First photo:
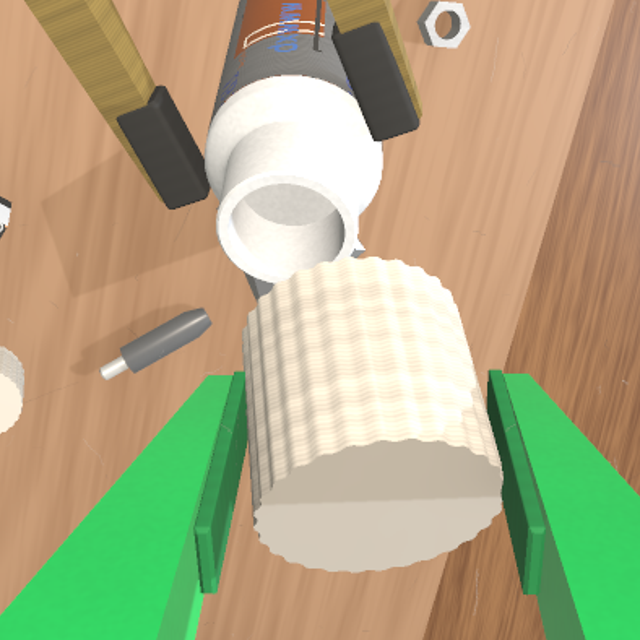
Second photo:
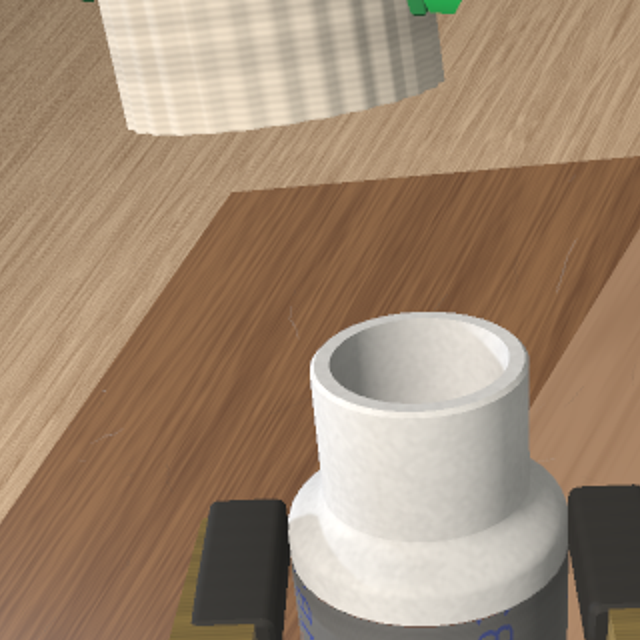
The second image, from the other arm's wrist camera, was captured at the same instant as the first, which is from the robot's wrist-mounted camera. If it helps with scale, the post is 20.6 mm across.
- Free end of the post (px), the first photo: (286, 232)
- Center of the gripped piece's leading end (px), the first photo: (350, 334)
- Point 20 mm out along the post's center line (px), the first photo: (277, 326)
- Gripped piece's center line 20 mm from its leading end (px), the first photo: (374, 475)
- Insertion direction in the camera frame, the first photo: [0.02, -0.66, 0.75]
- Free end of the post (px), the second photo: (419, 358)
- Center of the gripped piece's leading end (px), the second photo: (287, 100)
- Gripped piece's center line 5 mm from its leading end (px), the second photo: (276, 37)
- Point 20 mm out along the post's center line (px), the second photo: (407, 149)
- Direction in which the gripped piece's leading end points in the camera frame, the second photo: [0.13, 0.90, 0.42]
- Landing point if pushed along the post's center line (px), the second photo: (315, 359)
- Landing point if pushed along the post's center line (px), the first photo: (352, 217)
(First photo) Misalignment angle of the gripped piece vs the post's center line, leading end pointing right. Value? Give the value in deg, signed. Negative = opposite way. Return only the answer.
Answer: -8
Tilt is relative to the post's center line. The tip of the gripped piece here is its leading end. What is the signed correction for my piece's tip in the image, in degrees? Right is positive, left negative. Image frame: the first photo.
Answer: 8°
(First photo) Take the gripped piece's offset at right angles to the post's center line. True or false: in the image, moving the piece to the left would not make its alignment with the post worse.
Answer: True
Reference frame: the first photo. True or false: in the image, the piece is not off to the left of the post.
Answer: True
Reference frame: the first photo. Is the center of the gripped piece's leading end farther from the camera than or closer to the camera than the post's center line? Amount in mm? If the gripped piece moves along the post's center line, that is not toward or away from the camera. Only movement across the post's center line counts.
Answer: Closer, 3.4 mm
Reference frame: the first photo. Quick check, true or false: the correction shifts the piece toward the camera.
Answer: False
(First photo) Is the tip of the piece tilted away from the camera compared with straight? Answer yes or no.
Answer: no
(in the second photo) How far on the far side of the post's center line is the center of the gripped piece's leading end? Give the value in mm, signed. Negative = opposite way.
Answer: 1.4
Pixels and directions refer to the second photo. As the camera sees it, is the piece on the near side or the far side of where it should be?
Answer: the far side
